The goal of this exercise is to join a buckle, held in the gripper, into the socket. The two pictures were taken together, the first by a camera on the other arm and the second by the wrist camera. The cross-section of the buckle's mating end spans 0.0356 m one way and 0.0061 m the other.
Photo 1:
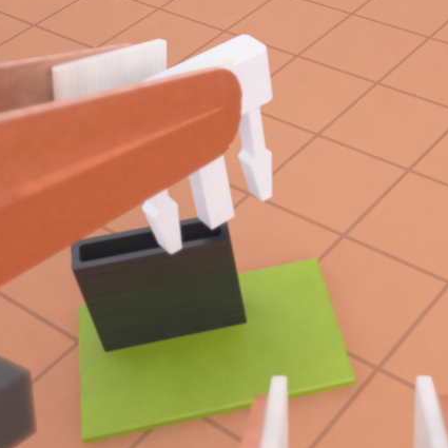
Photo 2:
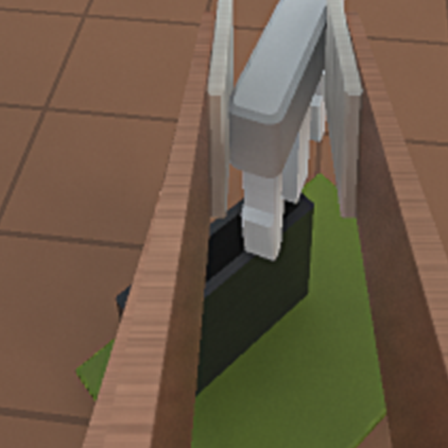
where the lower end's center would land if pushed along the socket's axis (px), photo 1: [218, 226]
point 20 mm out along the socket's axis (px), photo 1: [132, 178]
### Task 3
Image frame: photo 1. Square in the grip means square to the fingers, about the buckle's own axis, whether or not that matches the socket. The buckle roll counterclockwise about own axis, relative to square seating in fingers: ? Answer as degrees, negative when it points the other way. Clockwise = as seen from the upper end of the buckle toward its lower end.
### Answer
-20
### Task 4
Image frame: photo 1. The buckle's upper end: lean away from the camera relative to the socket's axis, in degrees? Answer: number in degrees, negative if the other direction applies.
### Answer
0
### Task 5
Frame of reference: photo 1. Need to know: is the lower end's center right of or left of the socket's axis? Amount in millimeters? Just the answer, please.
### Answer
right, 18 mm
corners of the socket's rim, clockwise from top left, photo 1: [78, 245], [218, 218], [222, 235], [79, 263]
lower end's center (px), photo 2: [287, 185]
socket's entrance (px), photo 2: [220, 249]
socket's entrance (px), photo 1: [150, 240]
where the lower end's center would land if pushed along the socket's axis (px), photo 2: [287, 194]
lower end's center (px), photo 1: [216, 218]
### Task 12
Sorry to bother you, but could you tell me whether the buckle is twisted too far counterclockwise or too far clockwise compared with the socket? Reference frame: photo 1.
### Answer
Counterclockwise
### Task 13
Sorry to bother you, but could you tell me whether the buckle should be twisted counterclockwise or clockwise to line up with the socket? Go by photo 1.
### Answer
Clockwise
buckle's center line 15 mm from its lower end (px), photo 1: [207, 172]
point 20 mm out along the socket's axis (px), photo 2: [216, 184]
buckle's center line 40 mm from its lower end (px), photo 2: [291, 40]
